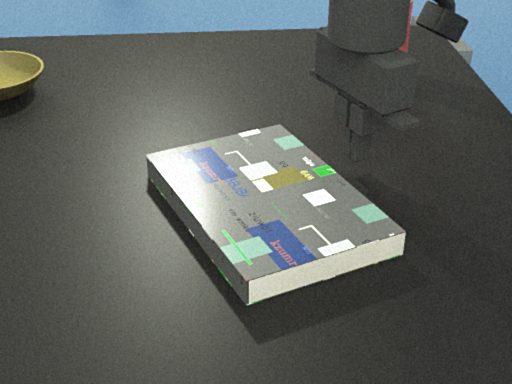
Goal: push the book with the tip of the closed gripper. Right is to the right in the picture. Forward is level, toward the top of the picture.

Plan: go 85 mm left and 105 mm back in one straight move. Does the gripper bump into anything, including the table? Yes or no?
Yes
